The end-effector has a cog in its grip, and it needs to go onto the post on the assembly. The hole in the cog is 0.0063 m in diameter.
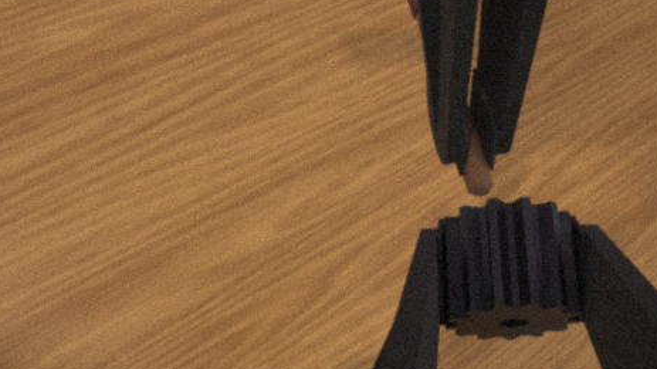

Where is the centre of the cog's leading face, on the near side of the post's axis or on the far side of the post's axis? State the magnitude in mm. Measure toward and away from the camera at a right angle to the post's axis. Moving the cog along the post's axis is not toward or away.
6 mm to the near side
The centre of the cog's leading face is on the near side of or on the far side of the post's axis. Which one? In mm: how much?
6 mm to the near side
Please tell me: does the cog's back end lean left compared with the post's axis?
Yes
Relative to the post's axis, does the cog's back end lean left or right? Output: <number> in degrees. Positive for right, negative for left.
-12
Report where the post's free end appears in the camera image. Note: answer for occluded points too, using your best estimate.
(482, 192)
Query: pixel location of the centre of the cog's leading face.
(505, 224)
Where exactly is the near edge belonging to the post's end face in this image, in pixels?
(480, 189)
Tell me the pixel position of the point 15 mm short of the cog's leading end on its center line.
(511, 294)
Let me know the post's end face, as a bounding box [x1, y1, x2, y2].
[474, 188, 489, 196]
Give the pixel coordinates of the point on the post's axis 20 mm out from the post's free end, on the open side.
(507, 273)
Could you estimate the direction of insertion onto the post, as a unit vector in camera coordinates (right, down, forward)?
[-0.26, -0.88, 0.40]
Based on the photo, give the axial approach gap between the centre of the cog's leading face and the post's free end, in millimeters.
12
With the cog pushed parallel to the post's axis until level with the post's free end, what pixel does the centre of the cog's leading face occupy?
(490, 175)
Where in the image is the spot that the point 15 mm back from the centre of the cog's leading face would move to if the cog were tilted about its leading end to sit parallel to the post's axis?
(526, 290)
